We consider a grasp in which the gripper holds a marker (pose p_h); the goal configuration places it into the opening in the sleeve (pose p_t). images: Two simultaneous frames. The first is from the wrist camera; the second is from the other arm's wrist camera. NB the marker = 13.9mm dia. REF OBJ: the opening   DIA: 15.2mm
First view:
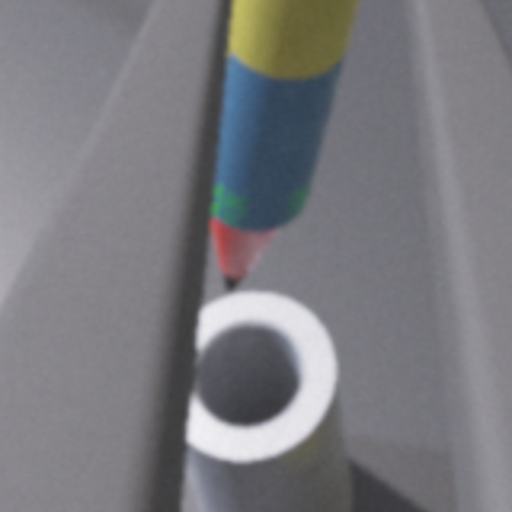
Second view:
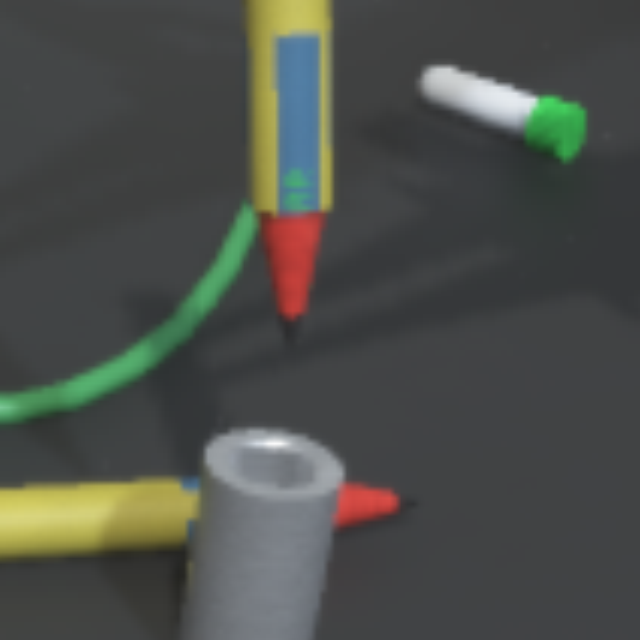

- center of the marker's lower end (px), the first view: x=230, y=287
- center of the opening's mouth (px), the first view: x=248, y=372
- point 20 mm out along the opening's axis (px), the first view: x=232, y=299
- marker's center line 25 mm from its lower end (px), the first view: x=253, y=177
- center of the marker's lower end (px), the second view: x=291, y=347
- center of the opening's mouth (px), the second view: x=274, y=463
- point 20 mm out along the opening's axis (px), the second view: x=291, y=359
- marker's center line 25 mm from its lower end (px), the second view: x=289, y=200
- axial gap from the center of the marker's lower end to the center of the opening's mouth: 22.2 mm
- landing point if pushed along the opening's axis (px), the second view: x=272, y=464
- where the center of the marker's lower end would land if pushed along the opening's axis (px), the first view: x=249, y=369

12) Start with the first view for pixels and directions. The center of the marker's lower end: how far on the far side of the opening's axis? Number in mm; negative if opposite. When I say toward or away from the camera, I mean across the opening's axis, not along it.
0.4

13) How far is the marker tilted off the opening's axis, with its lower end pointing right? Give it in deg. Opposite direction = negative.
-13

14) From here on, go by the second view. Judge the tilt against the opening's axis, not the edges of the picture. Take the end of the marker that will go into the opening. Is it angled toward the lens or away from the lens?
Toward the lens
